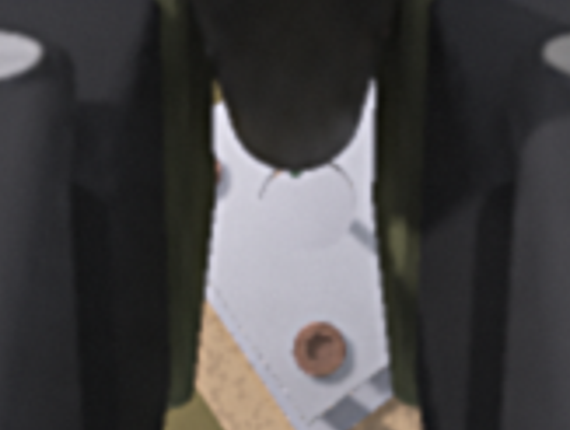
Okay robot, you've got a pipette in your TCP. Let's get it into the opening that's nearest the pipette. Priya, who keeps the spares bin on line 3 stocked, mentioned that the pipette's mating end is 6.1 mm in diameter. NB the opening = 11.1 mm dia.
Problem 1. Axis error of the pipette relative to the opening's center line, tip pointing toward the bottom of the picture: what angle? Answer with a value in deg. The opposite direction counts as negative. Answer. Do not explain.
-9
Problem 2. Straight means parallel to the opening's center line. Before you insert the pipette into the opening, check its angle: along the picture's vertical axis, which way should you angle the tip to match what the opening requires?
Down
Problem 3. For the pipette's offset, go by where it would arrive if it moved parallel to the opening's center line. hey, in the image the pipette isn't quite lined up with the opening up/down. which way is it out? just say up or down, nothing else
up
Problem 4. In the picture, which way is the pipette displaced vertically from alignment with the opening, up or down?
Up
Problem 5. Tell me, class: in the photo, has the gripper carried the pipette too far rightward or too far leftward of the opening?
It has carried it too far leftward.
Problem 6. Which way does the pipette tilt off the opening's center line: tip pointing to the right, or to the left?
left
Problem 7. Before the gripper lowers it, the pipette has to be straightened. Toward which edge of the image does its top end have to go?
Left
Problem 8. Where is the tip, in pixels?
(295, 173)
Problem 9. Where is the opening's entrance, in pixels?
(308, 203)
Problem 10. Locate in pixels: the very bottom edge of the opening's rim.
(307, 251)
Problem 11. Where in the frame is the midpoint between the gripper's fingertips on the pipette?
(294, 43)
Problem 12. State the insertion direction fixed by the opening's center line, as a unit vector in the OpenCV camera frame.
[-0.02, 0.41, 0.91]
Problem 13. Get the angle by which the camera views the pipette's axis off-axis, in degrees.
7
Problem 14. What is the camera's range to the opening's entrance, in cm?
15.7 cm
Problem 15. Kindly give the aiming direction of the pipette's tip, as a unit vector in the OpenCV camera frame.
[-0.04, 0.27, 0.96]
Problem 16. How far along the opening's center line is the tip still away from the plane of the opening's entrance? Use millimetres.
Can't tell exactly from nearly end-on: about 0 to 15 mm. A look from the side would settle it.
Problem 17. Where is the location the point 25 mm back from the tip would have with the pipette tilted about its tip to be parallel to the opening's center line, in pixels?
(289, 103)
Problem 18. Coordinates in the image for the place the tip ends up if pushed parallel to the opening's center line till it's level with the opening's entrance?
(296, 182)
